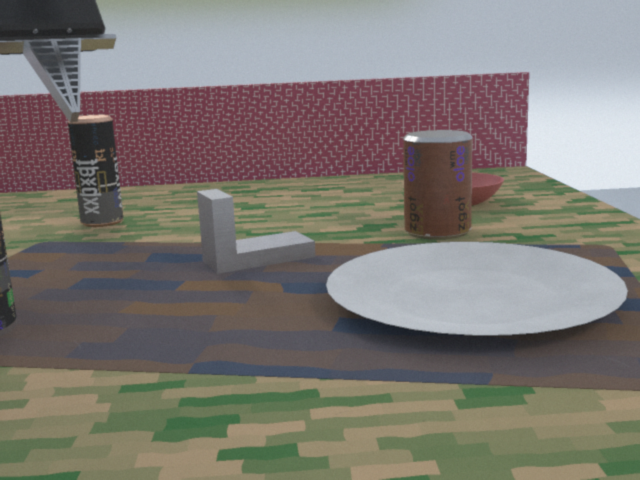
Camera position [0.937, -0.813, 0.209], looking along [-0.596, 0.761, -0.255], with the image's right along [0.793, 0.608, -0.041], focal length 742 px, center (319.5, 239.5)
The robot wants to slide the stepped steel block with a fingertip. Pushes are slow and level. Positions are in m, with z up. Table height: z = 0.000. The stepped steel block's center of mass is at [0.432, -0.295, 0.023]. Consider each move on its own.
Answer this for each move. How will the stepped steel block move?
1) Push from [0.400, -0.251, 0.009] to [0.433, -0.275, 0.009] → It slides, and turns clockwise by about 20° (seen from above).
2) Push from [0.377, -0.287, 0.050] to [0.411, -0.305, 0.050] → It slides, and turns counterclockwise by about 15° (seen from above).
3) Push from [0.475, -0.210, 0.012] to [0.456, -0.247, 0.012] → It slides along with almost no turn.
